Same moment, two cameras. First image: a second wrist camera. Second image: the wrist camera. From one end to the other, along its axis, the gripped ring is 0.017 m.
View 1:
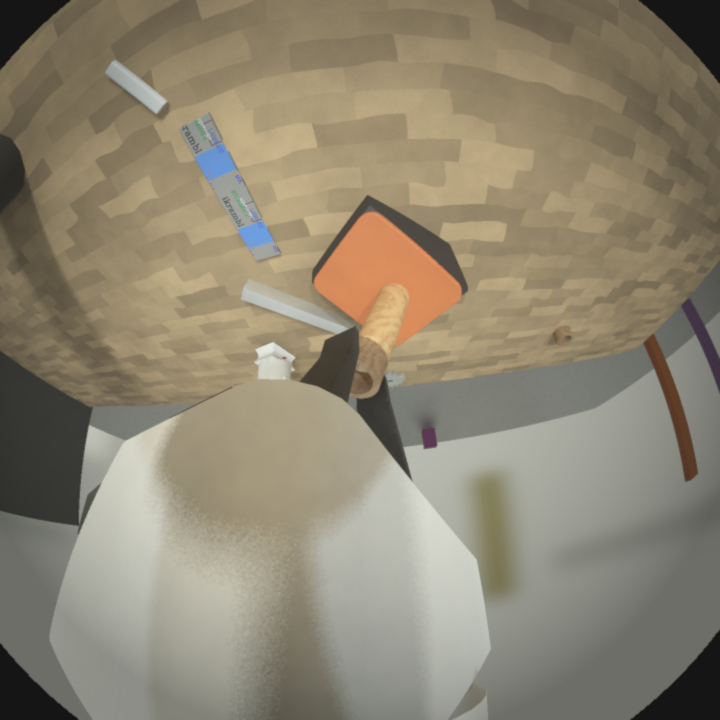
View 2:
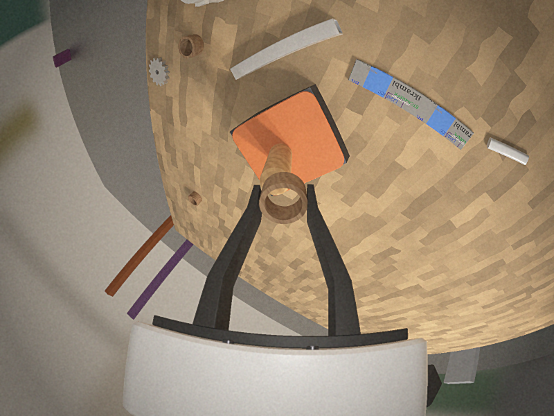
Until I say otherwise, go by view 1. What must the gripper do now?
Shift the gripped ring 5 mm right and 6 mm farther from the camera. Then push it straight on.
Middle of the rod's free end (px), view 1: (371, 353)
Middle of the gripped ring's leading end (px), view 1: (361, 356)
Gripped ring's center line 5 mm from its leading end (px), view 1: (357, 362)
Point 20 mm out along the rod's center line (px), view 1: (360, 378)
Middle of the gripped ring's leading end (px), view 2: (284, 191)
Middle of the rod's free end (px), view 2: (274, 182)
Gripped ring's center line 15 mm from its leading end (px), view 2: (283, 203)
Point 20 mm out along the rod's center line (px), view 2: (271, 196)
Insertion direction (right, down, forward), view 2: [0.09, -0.55, 0.83]
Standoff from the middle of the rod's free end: 11 mm
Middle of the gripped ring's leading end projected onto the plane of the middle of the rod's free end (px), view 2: (285, 184)
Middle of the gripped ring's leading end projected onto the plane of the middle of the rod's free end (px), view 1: (367, 342)

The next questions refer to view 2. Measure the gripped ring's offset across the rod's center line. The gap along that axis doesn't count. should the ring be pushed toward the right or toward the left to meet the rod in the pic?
toward the left

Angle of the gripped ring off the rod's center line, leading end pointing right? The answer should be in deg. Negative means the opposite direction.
-2
